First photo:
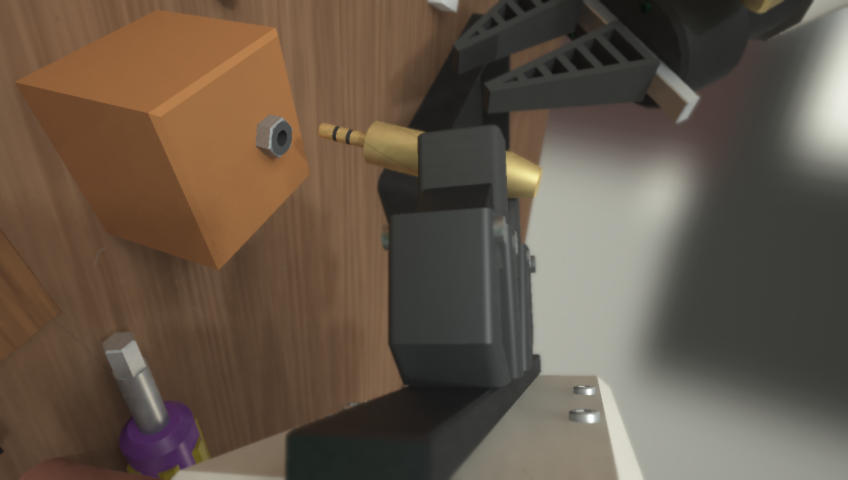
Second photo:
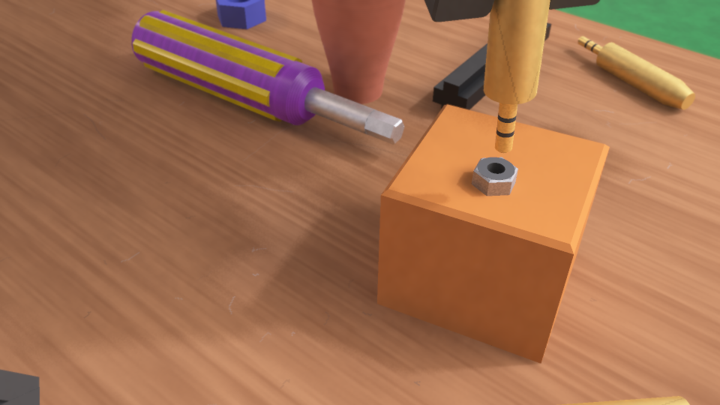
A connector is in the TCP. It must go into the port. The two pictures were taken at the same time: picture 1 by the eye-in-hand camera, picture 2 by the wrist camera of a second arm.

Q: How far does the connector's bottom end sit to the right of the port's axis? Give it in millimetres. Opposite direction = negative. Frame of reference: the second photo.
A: 0.8

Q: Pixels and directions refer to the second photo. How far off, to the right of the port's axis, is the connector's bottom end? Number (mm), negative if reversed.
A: 0.8

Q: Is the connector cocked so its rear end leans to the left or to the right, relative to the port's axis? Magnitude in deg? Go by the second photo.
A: left, 2.9°

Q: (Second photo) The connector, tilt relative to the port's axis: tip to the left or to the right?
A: right

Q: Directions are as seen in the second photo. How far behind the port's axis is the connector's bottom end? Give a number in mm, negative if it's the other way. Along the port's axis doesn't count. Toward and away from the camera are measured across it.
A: -4.6

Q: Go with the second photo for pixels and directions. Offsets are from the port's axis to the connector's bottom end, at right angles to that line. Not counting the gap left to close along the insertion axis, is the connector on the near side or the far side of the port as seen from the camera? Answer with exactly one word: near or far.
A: near
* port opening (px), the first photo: [282, 138]
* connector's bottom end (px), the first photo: [320, 129]
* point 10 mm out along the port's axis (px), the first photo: [317, 146]
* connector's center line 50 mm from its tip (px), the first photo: [525, 179]
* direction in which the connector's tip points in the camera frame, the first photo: [-0.93, -0.27, 0.27]
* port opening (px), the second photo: [496, 168]
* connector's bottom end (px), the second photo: [503, 149]
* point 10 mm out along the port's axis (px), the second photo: [502, 130]
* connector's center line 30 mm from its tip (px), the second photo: [519, 11]
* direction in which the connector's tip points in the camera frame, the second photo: [0.05, 0.76, 0.65]
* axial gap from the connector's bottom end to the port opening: 8.4 mm
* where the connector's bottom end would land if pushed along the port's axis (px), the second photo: [497, 181]
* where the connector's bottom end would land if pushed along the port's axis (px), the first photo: [290, 123]
